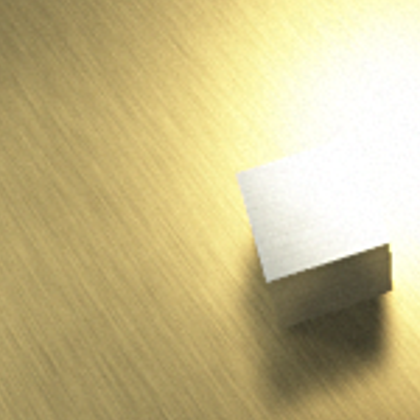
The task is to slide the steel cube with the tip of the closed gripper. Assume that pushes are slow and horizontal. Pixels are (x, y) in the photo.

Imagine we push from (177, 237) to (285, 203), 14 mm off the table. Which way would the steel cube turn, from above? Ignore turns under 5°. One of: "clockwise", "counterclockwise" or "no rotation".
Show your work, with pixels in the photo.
In the photo, it goes mostly right.
The center of mass is at (316, 233).
The push's line passes above the center of mass.
Pushing right, above the center of mass, turns it clockwise.
Answer: clockwise
